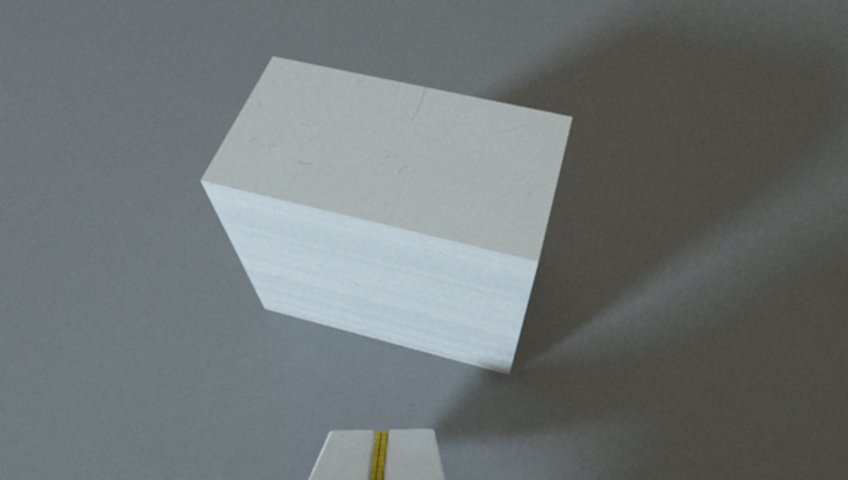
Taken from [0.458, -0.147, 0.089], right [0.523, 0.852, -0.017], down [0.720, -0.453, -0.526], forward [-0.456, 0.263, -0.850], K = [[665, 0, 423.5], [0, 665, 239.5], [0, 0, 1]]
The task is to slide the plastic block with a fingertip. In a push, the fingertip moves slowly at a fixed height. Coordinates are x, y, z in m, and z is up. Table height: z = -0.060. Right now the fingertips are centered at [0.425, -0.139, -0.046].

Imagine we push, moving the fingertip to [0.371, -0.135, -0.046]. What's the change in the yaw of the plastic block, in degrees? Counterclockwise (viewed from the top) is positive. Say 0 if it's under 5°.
-27

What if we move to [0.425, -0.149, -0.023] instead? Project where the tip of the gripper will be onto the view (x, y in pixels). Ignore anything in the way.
[321, 457]

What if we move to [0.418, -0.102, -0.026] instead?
[522, 299]
